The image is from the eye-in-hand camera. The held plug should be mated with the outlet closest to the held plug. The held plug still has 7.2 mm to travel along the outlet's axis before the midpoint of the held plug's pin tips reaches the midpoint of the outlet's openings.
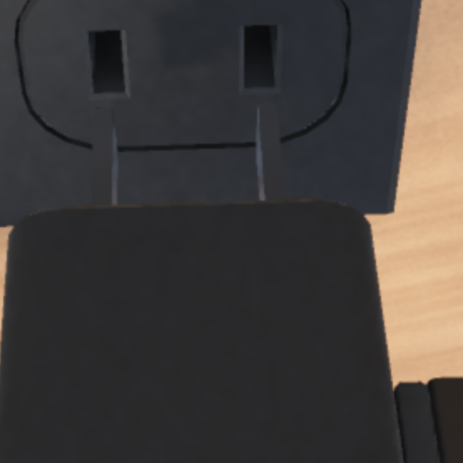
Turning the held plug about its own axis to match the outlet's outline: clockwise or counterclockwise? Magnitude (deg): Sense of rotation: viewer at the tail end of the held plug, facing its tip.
0°
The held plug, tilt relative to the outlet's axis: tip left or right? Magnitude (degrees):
0°
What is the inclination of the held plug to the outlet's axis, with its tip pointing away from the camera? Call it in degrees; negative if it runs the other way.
0
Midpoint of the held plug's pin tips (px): [186, 128]
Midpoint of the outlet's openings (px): [183, 63]
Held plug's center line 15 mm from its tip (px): [190, 285]
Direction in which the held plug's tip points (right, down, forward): [-0.01, -0.72, 0.69]
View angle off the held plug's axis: 49°
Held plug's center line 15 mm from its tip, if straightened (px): [191, 284]
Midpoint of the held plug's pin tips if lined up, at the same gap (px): [186, 128]
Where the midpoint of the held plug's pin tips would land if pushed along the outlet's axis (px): [183, 63]
